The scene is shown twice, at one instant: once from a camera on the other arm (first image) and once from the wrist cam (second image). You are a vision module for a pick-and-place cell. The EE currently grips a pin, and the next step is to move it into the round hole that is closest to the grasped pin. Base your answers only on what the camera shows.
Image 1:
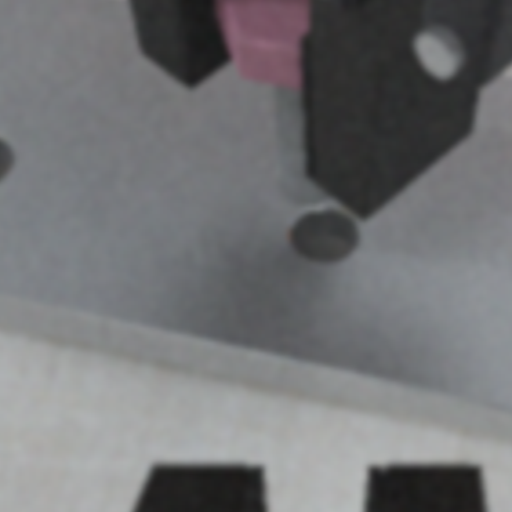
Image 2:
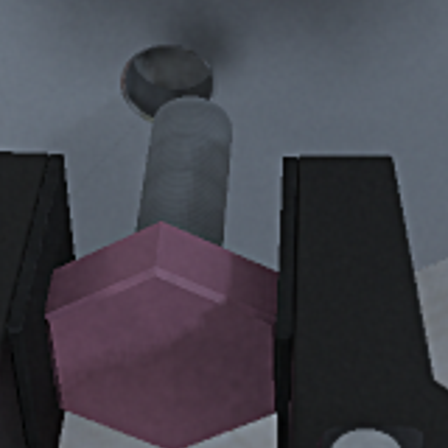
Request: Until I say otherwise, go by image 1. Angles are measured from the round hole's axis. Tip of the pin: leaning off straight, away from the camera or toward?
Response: Toward

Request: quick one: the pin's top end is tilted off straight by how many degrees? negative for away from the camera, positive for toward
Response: -1.5°

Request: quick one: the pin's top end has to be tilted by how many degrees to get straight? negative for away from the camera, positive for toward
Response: +1.5°

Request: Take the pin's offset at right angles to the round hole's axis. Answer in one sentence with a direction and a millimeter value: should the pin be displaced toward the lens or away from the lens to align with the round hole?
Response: It should be displaced 2 mm toward the lens.

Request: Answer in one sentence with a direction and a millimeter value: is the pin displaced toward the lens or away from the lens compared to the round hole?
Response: It is displaced 2 mm away from the lens.

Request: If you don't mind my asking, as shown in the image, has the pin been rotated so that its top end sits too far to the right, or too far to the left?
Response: Its top end sits 1.6° too far to the right.

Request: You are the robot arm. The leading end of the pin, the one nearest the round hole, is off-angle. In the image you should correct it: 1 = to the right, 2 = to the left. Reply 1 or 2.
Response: 1

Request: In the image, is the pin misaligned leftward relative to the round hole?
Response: Yes

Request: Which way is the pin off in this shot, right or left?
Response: It's off to the left.

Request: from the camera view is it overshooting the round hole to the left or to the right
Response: to the left
